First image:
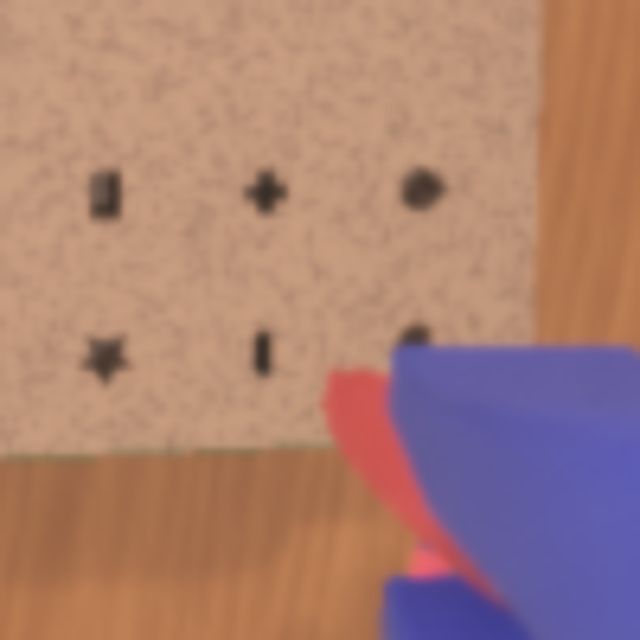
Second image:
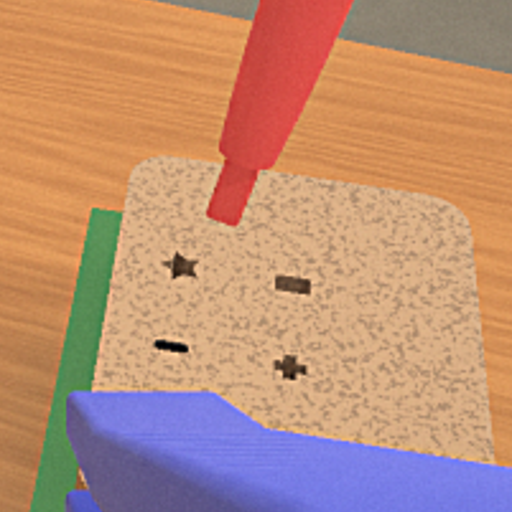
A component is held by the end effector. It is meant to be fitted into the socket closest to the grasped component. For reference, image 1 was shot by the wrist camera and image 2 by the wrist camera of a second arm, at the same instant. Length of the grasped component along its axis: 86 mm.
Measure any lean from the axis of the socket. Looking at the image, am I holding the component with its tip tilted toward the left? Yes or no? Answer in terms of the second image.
Yes
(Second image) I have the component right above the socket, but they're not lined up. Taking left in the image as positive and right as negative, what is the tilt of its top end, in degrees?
-6°
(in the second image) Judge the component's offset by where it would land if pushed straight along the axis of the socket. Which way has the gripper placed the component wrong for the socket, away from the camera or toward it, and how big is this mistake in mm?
Toward the camera, 0.8 mm.
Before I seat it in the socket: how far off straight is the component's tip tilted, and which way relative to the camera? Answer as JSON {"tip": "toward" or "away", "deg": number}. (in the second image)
{"tip": "toward", "deg": 2}
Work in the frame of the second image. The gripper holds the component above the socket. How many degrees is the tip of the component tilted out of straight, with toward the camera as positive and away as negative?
+2°
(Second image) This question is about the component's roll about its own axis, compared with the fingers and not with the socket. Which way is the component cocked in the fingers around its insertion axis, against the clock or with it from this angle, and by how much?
With the clock, 12°
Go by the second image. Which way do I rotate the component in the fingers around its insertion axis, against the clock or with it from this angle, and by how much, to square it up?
Against the clock, 12°
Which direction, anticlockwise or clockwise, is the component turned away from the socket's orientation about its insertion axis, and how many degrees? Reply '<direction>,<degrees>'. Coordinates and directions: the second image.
clockwise,12
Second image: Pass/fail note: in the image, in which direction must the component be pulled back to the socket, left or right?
Left
